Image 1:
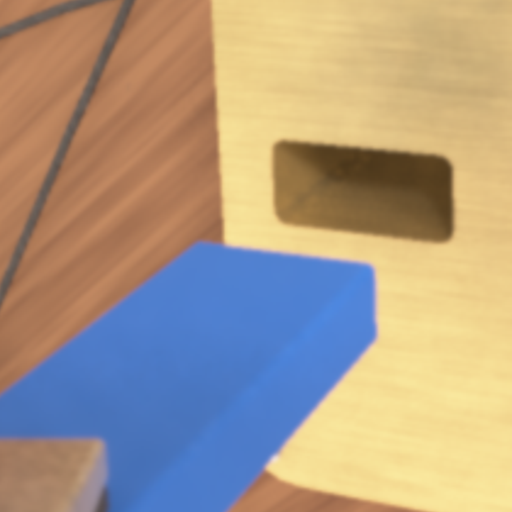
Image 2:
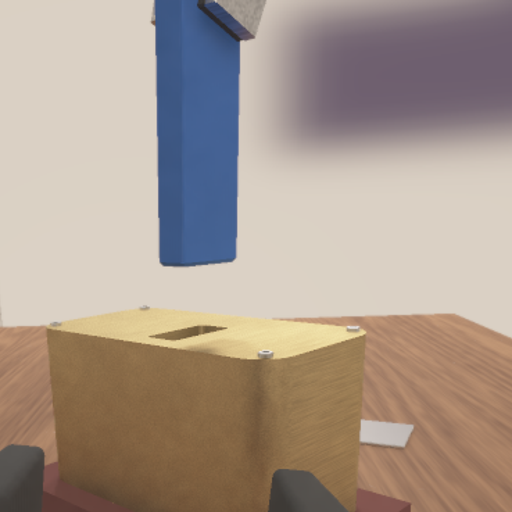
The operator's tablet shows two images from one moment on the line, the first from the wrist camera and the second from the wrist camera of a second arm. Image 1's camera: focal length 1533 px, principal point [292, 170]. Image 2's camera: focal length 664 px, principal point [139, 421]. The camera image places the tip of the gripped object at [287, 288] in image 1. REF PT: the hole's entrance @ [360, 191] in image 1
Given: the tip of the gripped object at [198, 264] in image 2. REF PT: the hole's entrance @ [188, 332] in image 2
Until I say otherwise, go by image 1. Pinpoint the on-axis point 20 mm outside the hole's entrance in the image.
[298, 242]
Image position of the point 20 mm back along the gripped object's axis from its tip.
[214, 356]
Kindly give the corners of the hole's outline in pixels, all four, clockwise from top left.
[270, 138], [453, 155], [454, 245], [274, 223]
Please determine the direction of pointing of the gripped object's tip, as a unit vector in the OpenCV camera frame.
[0.40, -0.31, 0.86]
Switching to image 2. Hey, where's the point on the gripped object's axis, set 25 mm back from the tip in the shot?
[198, 175]
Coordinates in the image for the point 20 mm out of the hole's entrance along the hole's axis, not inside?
[187, 267]
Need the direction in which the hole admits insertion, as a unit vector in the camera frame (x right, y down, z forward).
[0.05, 0.95, 0.30]
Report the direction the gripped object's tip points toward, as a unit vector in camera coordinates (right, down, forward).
[0.03, 0.95, 0.30]
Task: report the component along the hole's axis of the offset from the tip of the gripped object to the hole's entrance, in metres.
0.0213
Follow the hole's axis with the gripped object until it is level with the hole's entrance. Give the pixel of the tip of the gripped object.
[199, 334]
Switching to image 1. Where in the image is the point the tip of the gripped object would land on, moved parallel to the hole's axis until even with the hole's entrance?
[353, 230]
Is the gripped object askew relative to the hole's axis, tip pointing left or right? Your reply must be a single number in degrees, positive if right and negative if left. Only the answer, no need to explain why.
-1
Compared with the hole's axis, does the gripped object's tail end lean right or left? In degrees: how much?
1 degree right
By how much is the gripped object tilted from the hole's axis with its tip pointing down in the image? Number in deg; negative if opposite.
-1
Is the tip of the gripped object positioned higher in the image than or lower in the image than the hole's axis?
Lower
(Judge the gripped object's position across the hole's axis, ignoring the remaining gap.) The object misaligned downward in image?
Yes
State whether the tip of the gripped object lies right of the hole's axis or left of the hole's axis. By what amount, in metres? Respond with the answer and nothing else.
0.0009 m left
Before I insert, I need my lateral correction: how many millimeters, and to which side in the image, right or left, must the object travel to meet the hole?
0.9 mm, right
